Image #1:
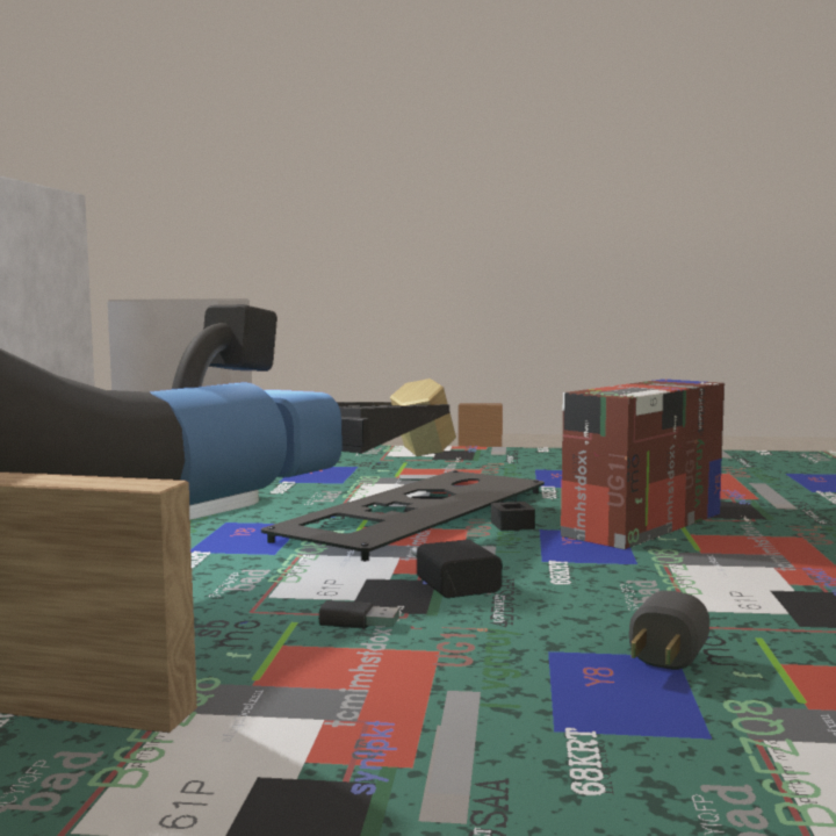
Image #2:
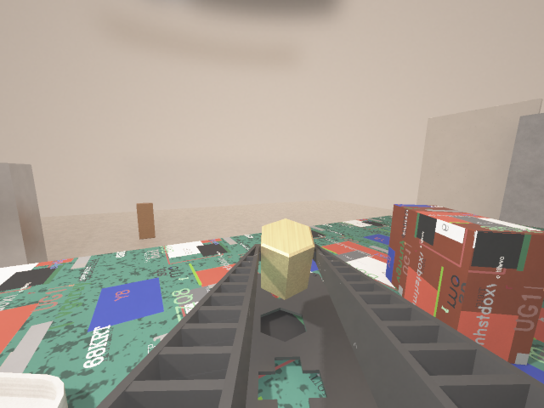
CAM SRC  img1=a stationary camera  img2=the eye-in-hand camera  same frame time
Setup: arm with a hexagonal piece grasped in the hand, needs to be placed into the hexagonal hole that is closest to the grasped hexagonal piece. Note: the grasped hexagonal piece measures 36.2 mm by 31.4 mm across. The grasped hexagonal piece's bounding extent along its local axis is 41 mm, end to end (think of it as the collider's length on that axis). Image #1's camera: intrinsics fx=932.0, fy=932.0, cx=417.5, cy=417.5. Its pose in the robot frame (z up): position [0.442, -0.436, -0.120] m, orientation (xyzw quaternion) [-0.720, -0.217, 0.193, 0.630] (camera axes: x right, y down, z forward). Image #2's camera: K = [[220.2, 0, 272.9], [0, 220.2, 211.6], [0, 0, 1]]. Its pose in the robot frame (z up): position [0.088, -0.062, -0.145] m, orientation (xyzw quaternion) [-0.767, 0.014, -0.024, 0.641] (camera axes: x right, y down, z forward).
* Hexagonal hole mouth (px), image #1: [429, 493]
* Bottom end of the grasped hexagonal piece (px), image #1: [430, 443]
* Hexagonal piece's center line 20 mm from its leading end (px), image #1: [423, 418]
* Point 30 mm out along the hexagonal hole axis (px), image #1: [429, 450]
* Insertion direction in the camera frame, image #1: [0.00, 0.99, 0.13]
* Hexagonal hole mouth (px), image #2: [282, 322]
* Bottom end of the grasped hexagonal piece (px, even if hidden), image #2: [283, 278]
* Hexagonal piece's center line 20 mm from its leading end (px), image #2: [285, 258]
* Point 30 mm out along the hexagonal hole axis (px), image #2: [283, 285]
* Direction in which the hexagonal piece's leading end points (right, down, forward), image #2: [-0.03, 0.83, 0.56]
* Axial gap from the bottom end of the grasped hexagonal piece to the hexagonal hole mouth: 34.2 mm
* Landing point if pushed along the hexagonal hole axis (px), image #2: [282, 321]
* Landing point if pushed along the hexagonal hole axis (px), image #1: [430, 493]
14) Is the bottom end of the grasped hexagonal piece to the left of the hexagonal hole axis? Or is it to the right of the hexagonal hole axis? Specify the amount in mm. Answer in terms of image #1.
0.8 mm right
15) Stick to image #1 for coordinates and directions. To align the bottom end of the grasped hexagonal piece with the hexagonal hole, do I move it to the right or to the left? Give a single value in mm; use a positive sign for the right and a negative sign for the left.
-0.8
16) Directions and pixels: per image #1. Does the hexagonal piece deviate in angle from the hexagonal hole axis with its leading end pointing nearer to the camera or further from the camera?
Further
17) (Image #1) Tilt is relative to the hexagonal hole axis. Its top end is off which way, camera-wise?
Toward the camera.
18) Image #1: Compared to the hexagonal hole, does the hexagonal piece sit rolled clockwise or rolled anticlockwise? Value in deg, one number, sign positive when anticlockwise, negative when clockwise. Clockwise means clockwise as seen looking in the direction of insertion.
-2
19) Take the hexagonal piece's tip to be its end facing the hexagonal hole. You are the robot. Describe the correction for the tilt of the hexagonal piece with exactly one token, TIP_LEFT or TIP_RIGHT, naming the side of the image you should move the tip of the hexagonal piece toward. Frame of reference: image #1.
TIP_LEFT
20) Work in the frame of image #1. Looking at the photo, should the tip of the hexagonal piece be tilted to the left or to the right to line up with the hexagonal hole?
To the left.
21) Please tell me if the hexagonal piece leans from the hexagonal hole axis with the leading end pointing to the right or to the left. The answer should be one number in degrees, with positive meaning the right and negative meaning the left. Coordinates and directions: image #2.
-2
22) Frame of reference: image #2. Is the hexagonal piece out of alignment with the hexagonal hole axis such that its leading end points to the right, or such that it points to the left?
Left
